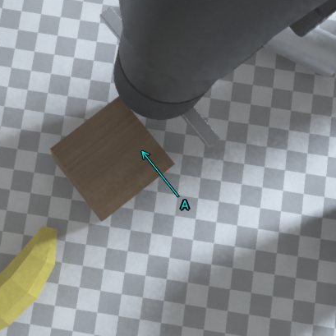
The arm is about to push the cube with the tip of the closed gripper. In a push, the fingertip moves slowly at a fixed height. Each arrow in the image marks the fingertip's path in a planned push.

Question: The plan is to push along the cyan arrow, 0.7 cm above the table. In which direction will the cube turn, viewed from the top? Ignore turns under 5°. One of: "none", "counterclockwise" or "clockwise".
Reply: counterclockwise
